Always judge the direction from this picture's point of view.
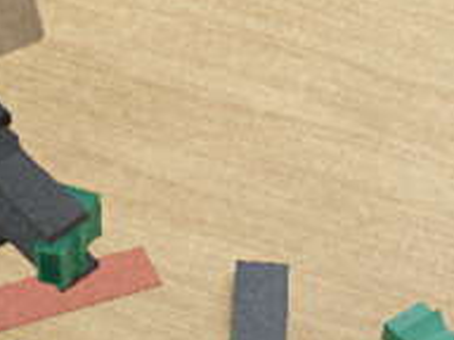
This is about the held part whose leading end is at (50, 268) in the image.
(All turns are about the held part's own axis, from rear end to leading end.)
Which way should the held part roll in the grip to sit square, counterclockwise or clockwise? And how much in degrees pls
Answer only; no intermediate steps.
Counterclockwise, 7°
